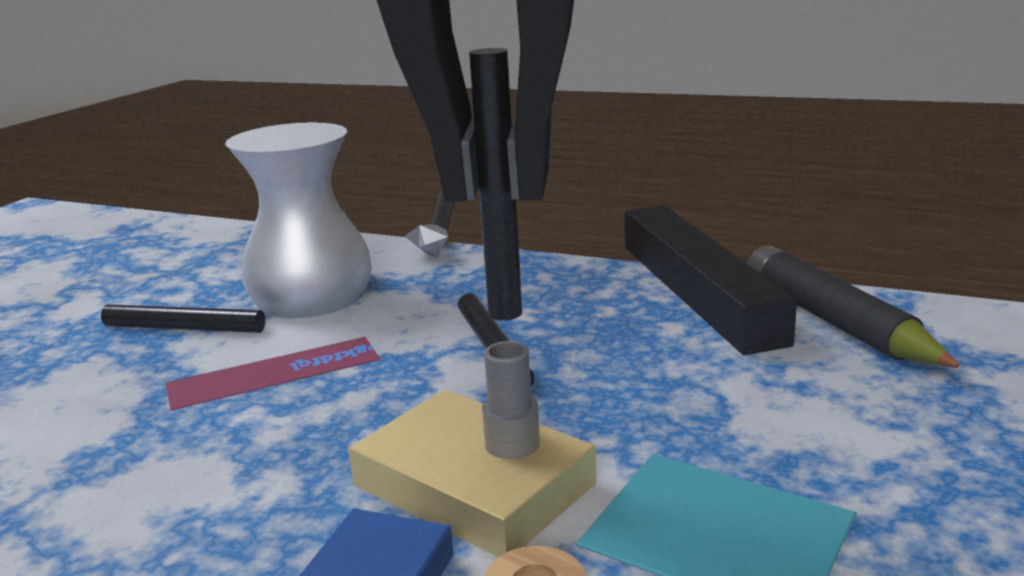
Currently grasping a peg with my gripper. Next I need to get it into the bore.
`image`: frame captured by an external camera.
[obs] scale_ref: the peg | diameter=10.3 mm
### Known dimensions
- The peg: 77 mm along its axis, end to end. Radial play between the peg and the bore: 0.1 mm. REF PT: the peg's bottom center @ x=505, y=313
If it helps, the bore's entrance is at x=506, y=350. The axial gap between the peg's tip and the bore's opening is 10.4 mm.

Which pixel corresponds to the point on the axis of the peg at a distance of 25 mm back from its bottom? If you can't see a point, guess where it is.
x=500, y=234
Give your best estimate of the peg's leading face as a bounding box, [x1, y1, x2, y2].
[488, 306, 522, 320]
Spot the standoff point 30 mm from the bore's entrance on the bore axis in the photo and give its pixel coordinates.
x=500, y=257
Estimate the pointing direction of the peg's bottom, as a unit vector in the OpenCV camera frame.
[0.06, 0.92, 0.39]
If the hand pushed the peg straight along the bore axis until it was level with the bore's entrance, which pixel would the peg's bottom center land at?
x=507, y=344
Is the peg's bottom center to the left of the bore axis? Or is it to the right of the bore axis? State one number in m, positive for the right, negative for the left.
0.0004
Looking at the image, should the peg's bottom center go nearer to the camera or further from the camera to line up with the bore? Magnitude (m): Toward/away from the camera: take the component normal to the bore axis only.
0.0041 m nearer
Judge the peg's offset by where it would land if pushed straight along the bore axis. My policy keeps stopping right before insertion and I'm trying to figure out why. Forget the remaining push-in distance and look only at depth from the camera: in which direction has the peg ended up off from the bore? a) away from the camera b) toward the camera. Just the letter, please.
a
